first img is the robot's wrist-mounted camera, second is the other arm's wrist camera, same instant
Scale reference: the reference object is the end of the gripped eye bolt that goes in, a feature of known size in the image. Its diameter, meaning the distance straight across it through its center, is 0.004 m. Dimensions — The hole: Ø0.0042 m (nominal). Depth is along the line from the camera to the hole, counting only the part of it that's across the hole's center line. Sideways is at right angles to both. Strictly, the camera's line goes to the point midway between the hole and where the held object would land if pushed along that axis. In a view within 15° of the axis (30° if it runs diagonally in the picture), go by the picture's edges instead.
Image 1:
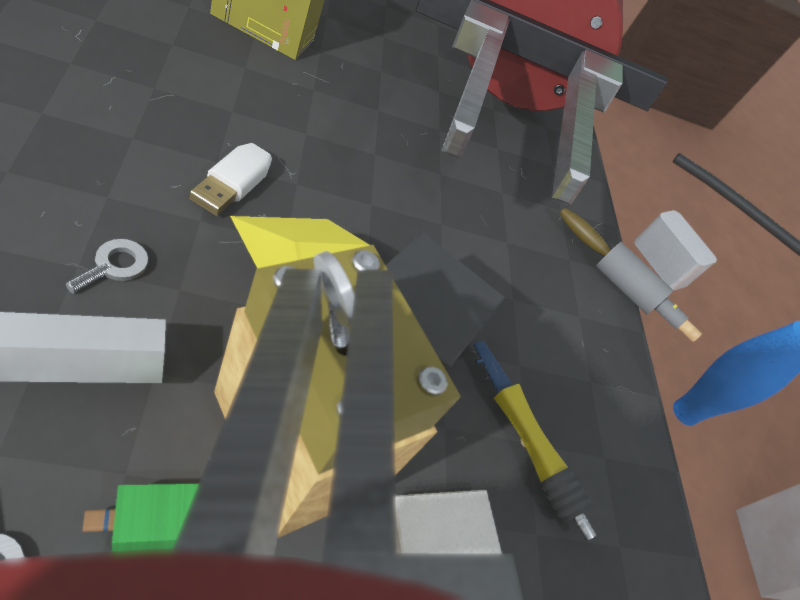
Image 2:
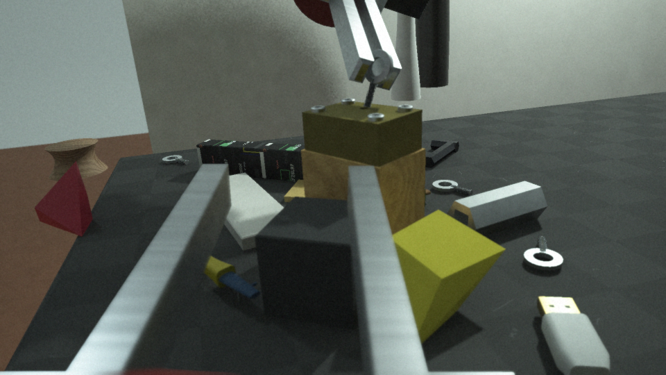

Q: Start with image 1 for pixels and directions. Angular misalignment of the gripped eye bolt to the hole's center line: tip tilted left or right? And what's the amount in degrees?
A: 17° right
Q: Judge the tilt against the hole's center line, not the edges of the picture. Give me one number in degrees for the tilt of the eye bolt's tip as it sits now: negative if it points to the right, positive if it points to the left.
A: -17°
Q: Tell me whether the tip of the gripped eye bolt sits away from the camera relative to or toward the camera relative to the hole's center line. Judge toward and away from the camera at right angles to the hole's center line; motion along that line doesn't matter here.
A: away
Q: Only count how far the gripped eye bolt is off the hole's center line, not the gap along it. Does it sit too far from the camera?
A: Yes.
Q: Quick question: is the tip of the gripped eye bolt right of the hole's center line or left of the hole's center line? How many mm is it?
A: 1 mm left
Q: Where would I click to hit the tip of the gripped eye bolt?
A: [340, 340]
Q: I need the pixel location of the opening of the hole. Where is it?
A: [344, 347]
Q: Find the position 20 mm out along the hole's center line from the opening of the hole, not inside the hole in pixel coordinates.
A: [371, 297]
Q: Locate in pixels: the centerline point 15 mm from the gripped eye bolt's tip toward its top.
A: [337, 300]
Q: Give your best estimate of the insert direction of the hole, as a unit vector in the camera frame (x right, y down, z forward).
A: [-0.34, 0.56, 0.76]
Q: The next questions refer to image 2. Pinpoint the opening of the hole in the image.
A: [363, 108]
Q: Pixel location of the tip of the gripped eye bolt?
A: [366, 107]
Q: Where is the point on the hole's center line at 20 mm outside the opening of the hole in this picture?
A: [362, 64]
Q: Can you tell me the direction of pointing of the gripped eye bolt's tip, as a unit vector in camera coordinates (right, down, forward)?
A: [-0.26, 0.93, 0.26]
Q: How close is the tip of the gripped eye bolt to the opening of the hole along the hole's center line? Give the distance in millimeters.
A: 1 mm
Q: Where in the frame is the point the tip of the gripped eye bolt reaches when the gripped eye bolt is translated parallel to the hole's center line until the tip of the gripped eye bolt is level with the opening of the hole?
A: [366, 108]
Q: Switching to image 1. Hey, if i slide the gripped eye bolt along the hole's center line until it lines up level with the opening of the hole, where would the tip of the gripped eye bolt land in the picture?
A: [339, 341]
